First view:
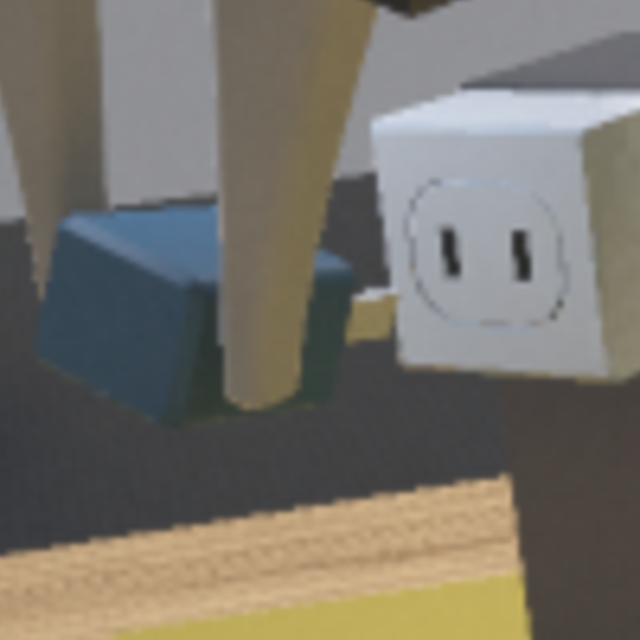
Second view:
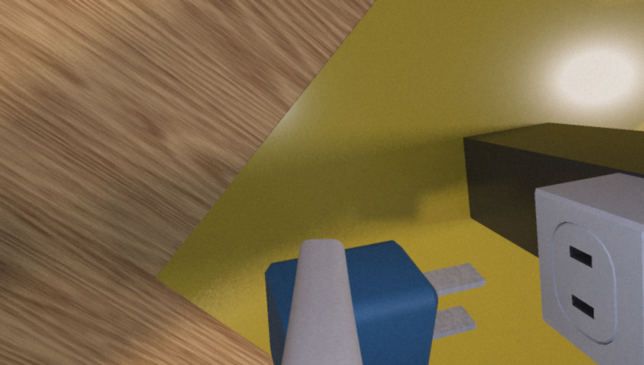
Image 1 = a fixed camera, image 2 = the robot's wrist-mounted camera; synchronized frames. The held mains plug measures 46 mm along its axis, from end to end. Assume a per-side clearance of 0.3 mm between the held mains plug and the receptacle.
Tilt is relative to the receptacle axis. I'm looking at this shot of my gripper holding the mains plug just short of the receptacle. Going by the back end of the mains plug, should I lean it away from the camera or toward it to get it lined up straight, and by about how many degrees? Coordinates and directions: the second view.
Away from the camera, 10°

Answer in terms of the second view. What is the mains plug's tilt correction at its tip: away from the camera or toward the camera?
The tip needs 10° toward the camera.

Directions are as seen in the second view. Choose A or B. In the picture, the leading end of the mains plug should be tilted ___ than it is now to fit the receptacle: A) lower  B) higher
A

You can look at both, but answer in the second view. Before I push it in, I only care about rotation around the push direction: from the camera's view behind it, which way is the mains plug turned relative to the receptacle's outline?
Clockwise

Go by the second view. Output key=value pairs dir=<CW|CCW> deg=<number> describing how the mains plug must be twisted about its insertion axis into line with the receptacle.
dir=CCW deg=18

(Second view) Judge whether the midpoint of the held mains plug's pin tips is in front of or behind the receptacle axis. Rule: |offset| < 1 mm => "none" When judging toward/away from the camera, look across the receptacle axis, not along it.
in front

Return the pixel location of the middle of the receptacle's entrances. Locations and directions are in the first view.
[485, 254]

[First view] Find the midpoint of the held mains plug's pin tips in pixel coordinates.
[359, 296]

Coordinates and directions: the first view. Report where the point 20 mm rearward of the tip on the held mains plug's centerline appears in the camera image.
[255, 307]

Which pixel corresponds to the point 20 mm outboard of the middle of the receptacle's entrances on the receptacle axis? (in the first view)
[400, 288]

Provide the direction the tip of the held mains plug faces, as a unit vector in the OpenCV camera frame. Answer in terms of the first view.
[0.50, -0.11, 0.86]

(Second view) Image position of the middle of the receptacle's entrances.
[581, 281]

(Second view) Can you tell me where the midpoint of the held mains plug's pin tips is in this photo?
[473, 295]

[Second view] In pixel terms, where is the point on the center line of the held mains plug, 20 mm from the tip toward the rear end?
[393, 314]

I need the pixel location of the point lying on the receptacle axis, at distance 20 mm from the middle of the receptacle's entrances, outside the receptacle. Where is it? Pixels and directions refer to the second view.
[500, 298]

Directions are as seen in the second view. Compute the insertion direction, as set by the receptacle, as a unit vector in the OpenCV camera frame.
[0.98, -0.17, 0.09]

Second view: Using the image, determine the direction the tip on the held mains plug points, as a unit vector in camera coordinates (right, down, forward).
[0.95, -0.14, 0.27]

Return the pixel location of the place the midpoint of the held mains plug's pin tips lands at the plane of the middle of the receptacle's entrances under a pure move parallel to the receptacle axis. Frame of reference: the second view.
[582, 273]

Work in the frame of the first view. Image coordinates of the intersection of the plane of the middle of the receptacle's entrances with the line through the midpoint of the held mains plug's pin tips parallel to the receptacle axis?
[473, 252]

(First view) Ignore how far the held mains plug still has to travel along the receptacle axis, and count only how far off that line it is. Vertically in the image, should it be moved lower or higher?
Lower
